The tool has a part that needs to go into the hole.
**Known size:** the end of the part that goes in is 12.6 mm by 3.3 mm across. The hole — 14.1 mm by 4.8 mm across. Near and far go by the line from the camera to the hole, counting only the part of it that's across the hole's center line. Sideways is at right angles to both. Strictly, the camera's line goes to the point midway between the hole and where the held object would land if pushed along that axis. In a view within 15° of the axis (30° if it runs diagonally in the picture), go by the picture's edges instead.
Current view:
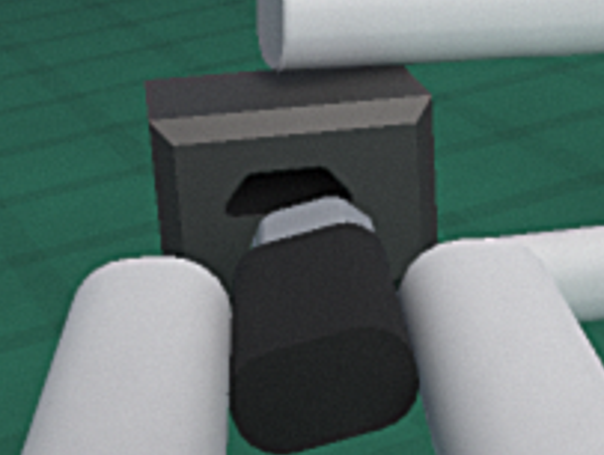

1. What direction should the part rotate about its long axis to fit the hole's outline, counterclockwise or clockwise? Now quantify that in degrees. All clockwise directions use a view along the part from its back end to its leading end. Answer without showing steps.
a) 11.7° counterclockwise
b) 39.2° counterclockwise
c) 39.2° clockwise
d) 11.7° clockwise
d

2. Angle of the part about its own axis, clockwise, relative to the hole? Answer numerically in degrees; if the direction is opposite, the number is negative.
-11.7

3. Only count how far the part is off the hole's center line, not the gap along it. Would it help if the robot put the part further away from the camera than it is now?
Yes

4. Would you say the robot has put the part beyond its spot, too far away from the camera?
No

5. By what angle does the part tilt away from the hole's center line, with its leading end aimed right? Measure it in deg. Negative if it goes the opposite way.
4.9

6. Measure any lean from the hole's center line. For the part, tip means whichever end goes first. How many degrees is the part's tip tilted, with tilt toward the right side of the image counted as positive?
4.9°
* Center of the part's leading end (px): [304, 216]
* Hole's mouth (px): [288, 191]
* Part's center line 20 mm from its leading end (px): [312, 285]
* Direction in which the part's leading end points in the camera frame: [-0.09, -0.29, 0.95]
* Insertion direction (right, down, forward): [-0.18, -0.28, 0.94]
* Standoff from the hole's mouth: 0.0175 m
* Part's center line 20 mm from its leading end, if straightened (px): [333, 283]
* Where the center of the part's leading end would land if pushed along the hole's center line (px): [285, 170]
